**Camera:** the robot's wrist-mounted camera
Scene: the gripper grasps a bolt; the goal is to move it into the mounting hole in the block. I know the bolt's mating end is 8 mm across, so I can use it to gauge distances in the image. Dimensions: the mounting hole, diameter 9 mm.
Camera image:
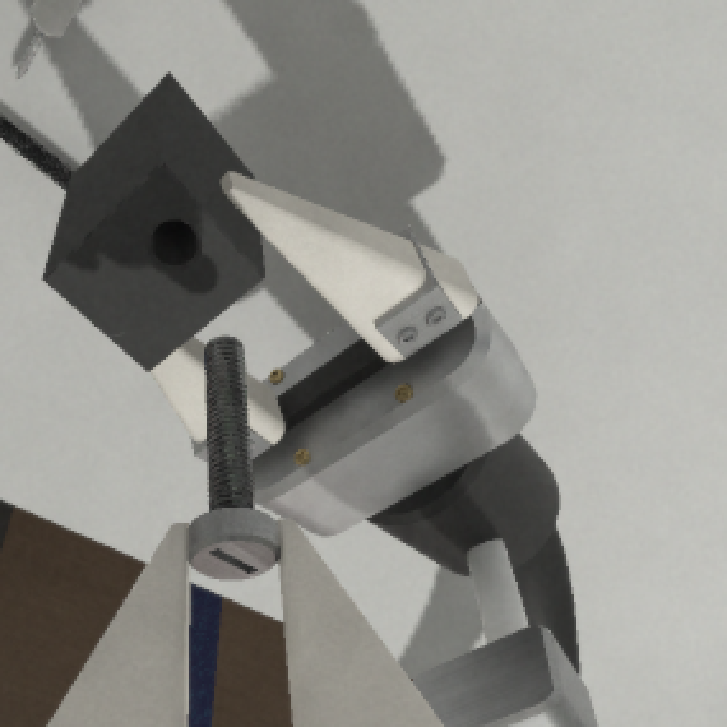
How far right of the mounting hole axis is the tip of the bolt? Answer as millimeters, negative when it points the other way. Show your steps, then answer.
Tip at (224, 349), mounting hole at (174, 245)
Gap along the axis ≈ 15.3 mm
Pushed straight in, it lands at (222, 307)
Its miss has a component of 48.4 px right
Scale that way ≈ 5.03 px/mm
Offset = 48.4 / 5.03 = 9.6 mm
Final answer: +9.6
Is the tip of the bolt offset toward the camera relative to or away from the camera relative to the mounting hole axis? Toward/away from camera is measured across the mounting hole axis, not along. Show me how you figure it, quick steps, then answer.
Tip at (224, 349), mounting hole at (174, 245)
Gap along the axis ≈ 15.3 mm
Pushed straight in, it lands at (222, 307)
Its miss has a component of 60.7 px away from the camera
Scale that way ≈ 4.76 px/mm
Offset = 60.7 / 4.76 = 12.8 mm
Final answer: Away
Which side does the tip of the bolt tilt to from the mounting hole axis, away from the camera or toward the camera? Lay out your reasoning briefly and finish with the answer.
If it were straight, the bolt would be seen about 33° from end-on
It's seen about 46° from end-on
Its back end leans 46 - 33 = 13° away from the camera, so its tip points toward the camera
Final answer: Toward
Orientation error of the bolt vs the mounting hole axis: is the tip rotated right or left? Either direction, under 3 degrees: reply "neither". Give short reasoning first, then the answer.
Tip at (224, 349)
30 mm back along its center line: (230, 478)
If it were straight, that would be at (228, 453)
The difference has a component of 3.6 px right
At about 5.9 px/mm, that's 3.6 / 5.9 = 0.6 mm
Its back end leans asin(0.6 / 30) = 1° that way, so its tip points left
Final answer: neither
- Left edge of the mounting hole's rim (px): (151, 245)
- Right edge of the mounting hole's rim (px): (197, 246)
